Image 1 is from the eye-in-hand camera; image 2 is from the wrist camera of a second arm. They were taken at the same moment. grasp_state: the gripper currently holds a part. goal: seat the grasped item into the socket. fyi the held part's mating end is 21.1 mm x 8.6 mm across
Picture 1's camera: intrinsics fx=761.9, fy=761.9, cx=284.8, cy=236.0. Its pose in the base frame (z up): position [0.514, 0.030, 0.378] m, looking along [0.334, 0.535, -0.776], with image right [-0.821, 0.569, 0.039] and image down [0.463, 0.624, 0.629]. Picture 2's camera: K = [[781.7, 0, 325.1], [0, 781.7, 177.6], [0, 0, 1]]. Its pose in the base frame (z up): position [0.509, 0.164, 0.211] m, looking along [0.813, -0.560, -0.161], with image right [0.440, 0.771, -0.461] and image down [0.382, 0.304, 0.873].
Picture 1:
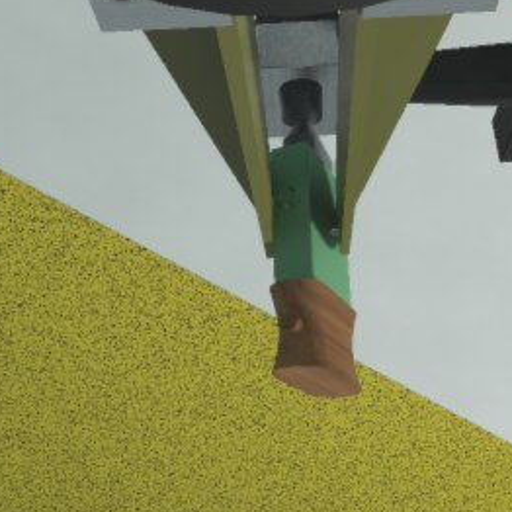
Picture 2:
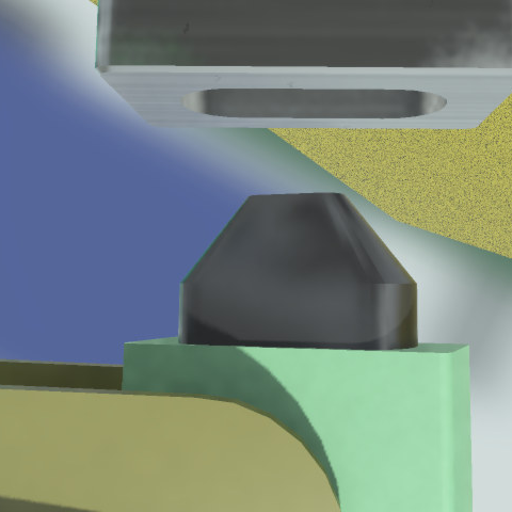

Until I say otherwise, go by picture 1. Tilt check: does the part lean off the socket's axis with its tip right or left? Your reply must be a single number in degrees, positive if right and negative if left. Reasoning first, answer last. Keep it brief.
Tip at (306, 128)
50 mm back along its center line: (315, 307)
If it were straight, that would be at (315, 307)
The difference has a component of 0.0 px left
At about 4.18 px/mm, that's 0.0 / 4.18 = 0.0 mm
Its rear end leans asin(0.0 / 50) = 0° that way
Final answer: 0
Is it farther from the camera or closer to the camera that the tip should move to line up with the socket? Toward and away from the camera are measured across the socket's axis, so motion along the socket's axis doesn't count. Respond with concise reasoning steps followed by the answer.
Picture 1: tip at (306, 128), socket at (301, 104)
Picture 2: tip at (296, 196), socket at (314, 104)
Let g be the gap along the axis, d the offset away from picture 1's camera, and s the offset to the right in picture 1
s ≈ 1.2 mm
In picture 1 it looks 6.3 mm out along the axis: 0.84 g + 0.55 d = 6.3
In picture 2 it looks -1.5 mm across the axis (right is positive): 1.0 d = -1.5
Solving: g = 8.5 mm, d = -1.5 mm
Final answer: farther
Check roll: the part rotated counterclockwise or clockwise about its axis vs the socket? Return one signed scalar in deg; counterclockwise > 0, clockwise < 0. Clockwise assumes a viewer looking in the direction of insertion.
20
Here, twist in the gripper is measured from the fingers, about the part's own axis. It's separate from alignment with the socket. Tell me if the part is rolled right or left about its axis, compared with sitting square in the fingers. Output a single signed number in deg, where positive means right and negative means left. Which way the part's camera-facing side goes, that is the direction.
-20
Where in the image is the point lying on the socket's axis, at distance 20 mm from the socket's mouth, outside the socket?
(304, 169)
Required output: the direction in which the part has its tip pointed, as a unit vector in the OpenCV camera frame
[-0.03, -0.92, 0.40]
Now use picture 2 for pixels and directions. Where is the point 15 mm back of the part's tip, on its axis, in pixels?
(295, 370)
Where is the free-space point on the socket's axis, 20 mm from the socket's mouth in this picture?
(312, 327)
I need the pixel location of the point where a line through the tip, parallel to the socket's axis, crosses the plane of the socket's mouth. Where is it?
(297, 101)
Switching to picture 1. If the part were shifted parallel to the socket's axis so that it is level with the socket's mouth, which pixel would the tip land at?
(305, 101)
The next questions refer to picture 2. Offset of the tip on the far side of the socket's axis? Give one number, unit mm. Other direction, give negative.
-1.2
